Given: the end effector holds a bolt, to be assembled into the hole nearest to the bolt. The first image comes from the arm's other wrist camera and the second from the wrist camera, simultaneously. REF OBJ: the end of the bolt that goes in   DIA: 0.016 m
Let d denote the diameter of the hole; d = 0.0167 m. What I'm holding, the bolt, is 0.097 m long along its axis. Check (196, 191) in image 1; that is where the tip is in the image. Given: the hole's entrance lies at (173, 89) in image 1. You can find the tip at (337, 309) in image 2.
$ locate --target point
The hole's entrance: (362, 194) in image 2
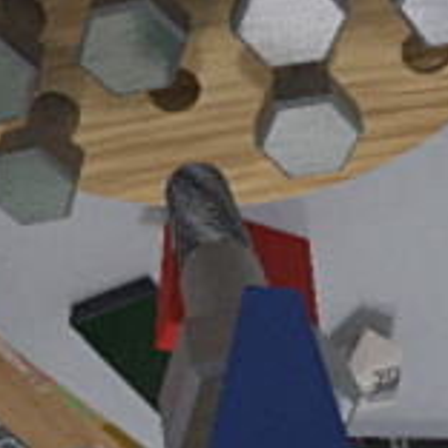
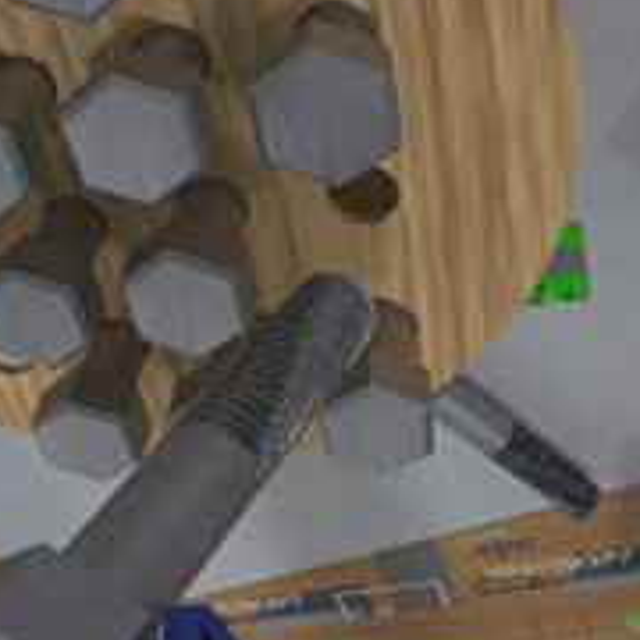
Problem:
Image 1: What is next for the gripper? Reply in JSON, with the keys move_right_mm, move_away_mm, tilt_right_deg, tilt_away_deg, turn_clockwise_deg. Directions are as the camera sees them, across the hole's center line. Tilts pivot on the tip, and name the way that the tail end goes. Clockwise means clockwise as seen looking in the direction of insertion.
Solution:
{"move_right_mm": -8.5, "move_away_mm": 4.0, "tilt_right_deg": -6, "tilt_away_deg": 19, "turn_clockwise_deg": 0}
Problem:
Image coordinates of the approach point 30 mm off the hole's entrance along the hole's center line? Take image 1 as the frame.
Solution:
(166, 146)
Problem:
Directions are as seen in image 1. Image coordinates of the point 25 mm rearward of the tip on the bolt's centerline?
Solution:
(207, 229)
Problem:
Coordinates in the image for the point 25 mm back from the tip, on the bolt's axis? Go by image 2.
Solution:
(279, 381)
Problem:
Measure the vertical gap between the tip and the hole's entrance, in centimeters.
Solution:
5.39 cm
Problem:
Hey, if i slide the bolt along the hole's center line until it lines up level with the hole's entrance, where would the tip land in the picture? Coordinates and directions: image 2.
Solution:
(350, 159)
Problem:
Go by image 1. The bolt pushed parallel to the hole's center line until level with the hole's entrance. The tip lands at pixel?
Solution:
(202, 80)
